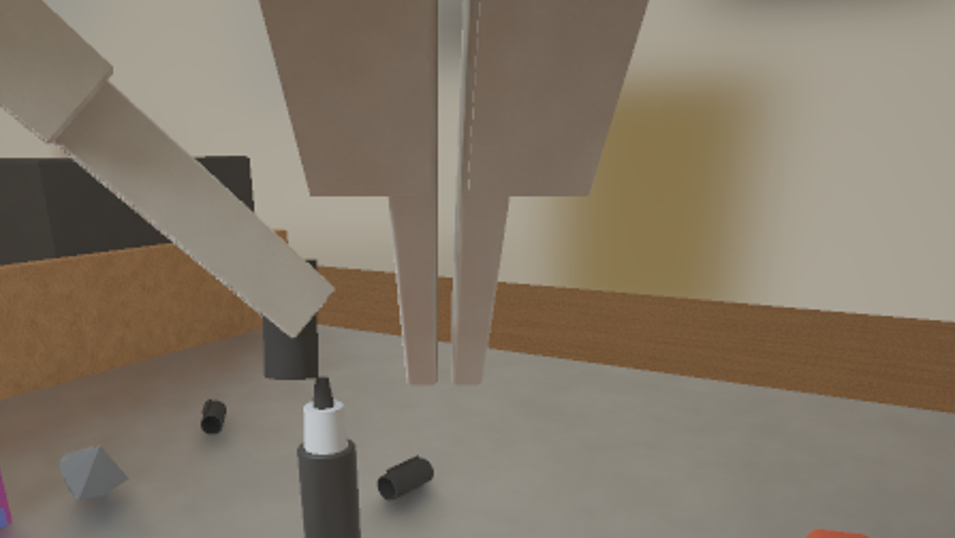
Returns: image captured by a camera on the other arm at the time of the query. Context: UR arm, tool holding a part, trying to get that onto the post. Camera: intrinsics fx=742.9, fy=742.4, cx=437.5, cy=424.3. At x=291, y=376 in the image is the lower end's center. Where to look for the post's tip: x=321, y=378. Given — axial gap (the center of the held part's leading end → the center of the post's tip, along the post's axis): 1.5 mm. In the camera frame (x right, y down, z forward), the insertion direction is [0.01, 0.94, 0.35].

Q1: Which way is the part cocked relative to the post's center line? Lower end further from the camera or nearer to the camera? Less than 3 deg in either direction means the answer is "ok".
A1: nearer
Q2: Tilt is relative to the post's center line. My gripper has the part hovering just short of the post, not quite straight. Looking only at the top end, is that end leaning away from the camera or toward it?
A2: Away from the camera.
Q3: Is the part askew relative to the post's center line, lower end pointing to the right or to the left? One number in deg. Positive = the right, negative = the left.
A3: -3
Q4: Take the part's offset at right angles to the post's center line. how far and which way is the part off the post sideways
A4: 9 mm left
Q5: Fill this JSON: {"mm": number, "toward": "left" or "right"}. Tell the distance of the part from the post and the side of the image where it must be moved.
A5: {"mm": 9, "toward": "right"}
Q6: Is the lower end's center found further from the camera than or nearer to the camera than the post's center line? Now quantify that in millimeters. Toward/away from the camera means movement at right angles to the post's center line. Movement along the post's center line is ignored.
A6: Can't tell exactly from this view: probably between 3 mm nearer and 7 mm further. A closer look or another angle would help.
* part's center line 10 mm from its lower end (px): x=290, y=344
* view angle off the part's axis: 83 deg
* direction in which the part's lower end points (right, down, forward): [-0.02, 0.98, 0.19]
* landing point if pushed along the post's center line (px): x=291, y=381
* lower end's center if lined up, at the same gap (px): x=321, y=373
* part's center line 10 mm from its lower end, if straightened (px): x=288, y=345
